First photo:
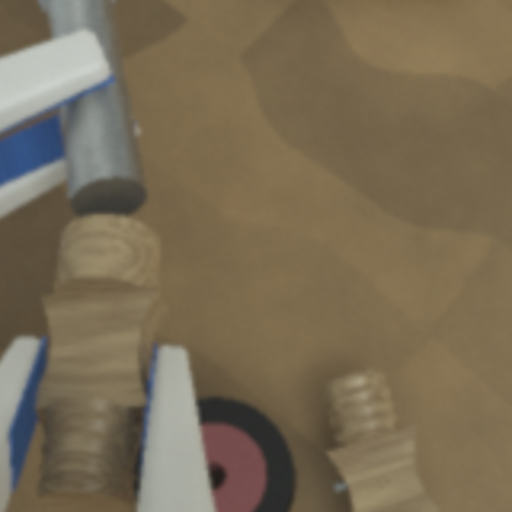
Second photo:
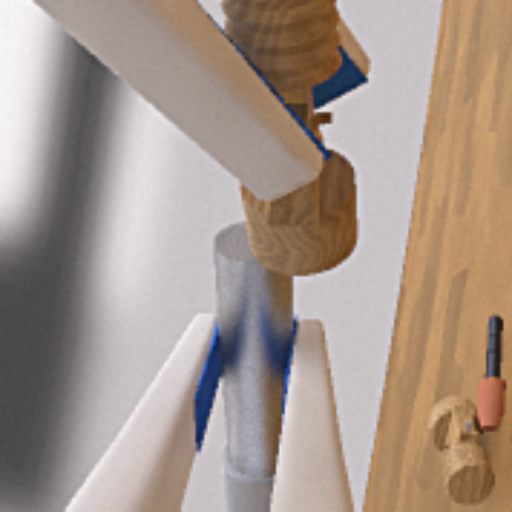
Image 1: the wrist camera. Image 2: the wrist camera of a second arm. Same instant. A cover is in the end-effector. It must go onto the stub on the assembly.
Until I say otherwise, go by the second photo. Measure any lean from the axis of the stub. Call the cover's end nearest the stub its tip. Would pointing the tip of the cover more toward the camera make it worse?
No
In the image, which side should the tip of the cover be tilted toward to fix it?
Left
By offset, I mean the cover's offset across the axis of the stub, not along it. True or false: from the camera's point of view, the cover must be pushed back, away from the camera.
True
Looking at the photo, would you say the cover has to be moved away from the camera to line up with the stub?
Yes
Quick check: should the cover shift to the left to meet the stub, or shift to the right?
It should shift to the left.
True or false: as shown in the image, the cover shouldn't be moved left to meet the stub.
False
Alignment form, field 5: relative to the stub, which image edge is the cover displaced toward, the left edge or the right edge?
Right edge
